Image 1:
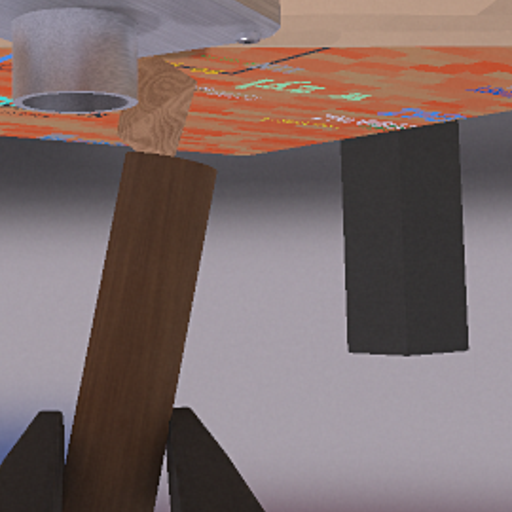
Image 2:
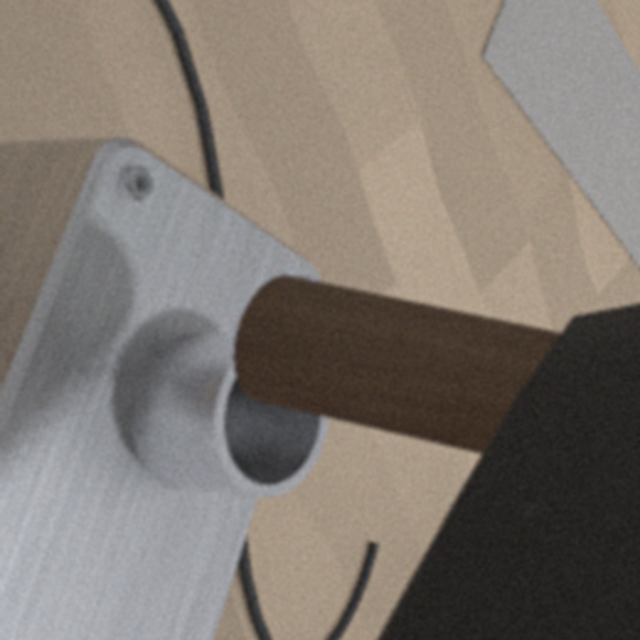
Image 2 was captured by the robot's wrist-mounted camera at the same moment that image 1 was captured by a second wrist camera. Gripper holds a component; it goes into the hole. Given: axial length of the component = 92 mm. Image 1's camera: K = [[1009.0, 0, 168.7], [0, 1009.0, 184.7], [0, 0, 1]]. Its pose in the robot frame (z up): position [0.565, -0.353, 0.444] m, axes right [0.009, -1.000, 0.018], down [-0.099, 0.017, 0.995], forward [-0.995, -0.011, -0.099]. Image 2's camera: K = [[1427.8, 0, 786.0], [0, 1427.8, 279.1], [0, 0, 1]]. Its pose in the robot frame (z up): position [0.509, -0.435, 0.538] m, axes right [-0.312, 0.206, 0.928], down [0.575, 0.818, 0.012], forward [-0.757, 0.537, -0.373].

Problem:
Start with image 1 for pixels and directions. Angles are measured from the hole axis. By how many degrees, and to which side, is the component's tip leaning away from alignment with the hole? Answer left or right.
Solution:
12 degrees, right
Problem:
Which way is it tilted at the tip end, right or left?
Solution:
right
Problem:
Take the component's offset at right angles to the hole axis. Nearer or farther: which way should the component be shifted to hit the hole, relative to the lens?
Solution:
Farther
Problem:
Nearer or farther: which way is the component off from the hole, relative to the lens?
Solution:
Nearer
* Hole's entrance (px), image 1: [75, 102]
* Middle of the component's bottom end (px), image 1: [171, 162]
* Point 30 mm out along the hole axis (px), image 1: [77, 291]
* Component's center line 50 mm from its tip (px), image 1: [109, 485]
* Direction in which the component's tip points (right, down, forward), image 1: [0.19, -0.98, 0.10]
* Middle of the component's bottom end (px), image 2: [275, 338]
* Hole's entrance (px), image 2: [275, 416]
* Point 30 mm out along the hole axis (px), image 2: [481, 428]
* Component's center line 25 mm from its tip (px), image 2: [473, 382]
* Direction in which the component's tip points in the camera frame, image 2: [-0.95, -0.18, 0.26]
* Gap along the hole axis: 10.3 mm
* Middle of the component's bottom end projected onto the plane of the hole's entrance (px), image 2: [204, 335]
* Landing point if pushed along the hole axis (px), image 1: [170, 97]
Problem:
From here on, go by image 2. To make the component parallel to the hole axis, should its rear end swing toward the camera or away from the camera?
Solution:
Toward
